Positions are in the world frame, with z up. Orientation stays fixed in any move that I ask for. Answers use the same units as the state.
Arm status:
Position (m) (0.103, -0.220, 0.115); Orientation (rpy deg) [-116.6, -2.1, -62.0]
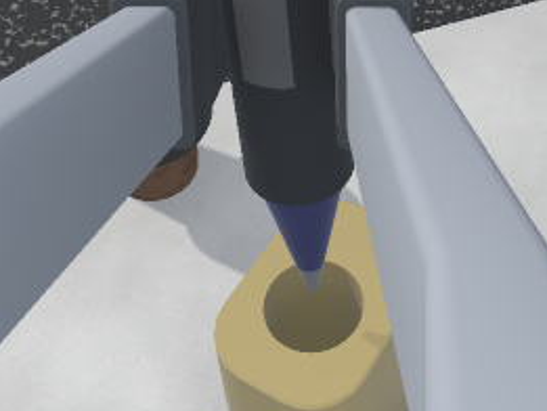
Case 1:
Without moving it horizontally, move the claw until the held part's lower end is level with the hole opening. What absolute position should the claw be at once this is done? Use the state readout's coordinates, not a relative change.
(0.103, -0.220, 0.107)
